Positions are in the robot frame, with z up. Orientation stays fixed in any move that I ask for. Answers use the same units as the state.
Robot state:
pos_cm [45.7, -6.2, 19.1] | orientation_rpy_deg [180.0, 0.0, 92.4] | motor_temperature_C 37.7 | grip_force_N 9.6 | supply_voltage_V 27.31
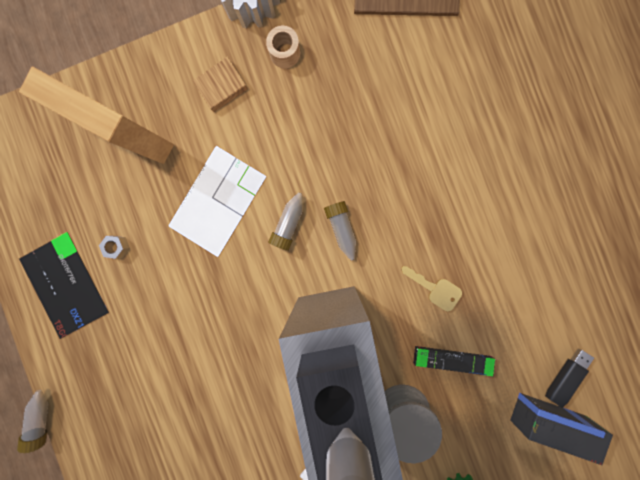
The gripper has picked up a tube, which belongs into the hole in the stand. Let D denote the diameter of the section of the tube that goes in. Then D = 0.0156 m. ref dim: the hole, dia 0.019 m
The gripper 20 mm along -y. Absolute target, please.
[45.7, -8.2, 19.1]
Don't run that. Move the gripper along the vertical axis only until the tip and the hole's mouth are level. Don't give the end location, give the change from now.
[0.0, 0.0, -1.9]
